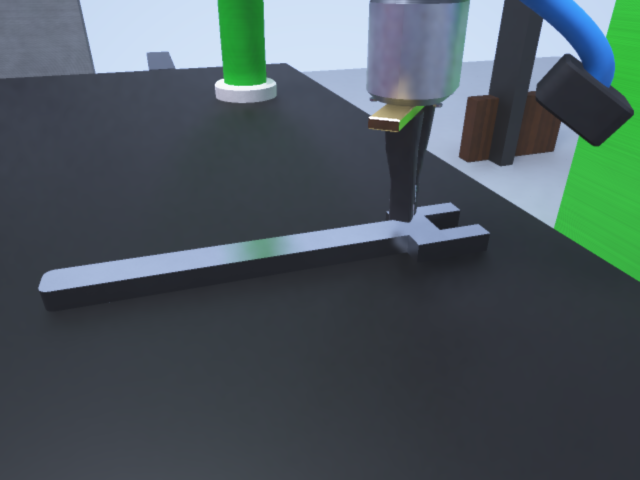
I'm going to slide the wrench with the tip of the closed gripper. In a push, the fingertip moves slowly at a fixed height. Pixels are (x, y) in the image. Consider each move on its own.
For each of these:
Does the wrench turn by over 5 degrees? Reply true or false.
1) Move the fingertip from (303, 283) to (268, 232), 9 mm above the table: true
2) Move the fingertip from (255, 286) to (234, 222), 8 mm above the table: true
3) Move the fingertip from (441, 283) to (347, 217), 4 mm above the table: true
